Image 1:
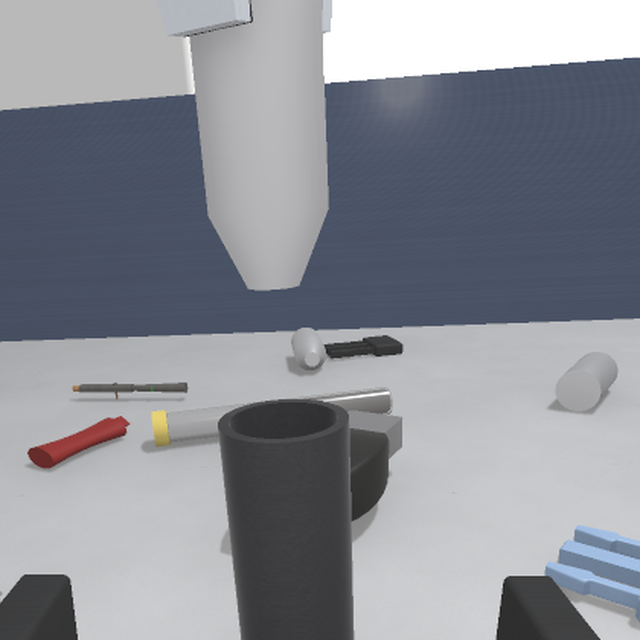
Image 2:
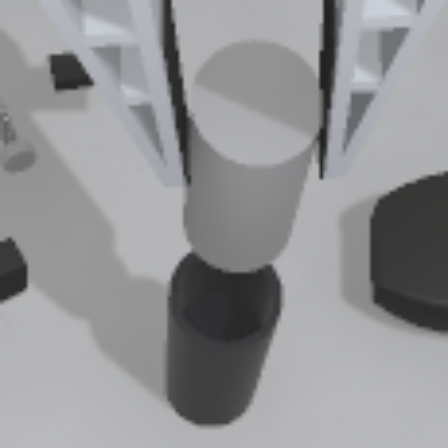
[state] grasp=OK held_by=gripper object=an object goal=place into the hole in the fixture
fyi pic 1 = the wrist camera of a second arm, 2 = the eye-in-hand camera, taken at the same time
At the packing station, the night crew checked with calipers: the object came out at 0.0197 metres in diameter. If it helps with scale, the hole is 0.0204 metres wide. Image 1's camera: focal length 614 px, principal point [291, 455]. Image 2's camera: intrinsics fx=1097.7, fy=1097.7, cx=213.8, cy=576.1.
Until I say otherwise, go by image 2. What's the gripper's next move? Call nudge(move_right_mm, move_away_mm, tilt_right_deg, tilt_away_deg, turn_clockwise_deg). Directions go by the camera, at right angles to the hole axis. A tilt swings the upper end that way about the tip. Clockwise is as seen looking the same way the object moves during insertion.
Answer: nudge(0.3, 0.1, 0, 0, 0)
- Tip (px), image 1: [273, 286]
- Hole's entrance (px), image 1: [283, 418]
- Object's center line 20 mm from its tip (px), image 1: [264, 156]
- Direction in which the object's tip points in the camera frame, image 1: [0.06, 0.92, 0.38]
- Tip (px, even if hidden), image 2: [232, 248]
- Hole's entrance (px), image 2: [225, 295]
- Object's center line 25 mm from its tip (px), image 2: [243, 185]
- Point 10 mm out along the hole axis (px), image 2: [229, 277]
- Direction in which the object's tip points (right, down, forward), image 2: [-0.06, 0.13, 0.99]
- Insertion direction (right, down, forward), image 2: [-0.06, 0.13, 0.99]
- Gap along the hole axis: 24.1 mm
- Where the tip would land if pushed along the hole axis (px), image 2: [224, 296]
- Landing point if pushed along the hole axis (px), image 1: [282, 419]
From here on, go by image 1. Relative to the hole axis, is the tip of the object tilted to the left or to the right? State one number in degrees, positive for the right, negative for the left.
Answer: 0
